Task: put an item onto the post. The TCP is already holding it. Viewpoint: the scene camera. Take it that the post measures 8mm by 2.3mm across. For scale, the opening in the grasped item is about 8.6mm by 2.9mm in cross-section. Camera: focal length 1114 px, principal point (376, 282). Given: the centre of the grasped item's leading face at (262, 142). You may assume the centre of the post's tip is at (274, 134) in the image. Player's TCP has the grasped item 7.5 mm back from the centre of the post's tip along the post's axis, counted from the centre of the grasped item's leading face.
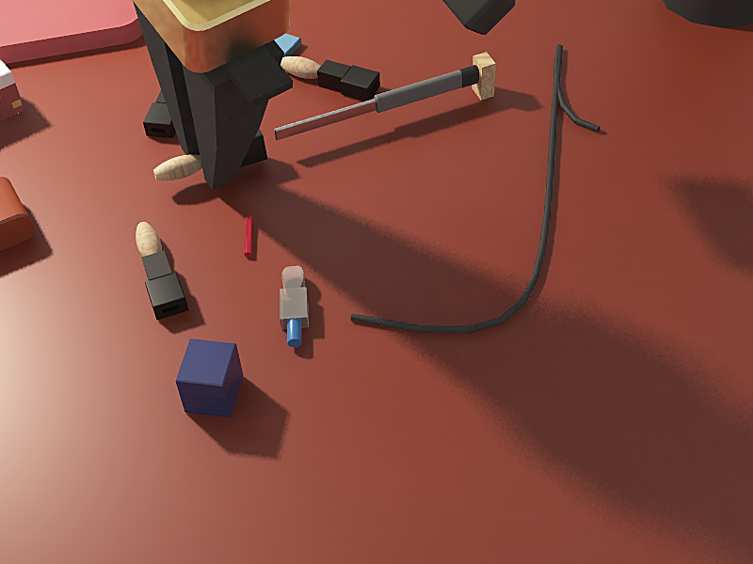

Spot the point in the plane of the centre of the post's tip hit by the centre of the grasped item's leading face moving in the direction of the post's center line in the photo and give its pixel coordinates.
(275, 138)
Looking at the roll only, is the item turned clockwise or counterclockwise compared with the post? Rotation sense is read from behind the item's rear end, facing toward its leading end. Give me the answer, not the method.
counterclockwise
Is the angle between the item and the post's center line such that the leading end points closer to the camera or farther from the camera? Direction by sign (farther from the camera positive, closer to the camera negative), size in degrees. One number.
0
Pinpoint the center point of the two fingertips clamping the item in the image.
(208, 165)
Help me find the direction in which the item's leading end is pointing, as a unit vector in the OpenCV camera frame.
[0.92, -0.31, 0.22]
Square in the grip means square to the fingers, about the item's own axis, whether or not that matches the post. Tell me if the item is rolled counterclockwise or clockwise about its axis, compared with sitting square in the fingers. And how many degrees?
counterclockwise, 26 degrees
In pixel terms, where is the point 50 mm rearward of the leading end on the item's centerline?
(175, 168)
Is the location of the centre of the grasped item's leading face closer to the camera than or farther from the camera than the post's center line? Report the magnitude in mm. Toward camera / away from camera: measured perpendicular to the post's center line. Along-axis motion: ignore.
Hard to tell from this view: probably between 3 mm closer and 10 mm farther. A closer look or another angle would help.
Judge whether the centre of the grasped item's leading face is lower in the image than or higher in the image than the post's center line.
lower
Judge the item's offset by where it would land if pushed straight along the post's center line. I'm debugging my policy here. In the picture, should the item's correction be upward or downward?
Upward
